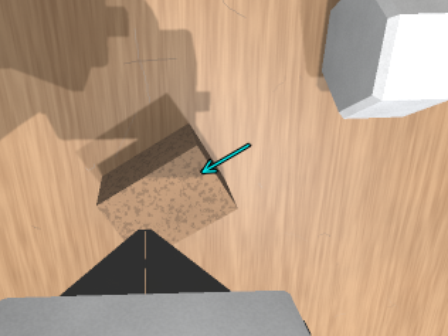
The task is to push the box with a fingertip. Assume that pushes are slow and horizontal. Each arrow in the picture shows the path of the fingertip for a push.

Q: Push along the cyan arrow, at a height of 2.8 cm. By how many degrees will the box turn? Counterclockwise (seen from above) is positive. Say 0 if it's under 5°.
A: 0
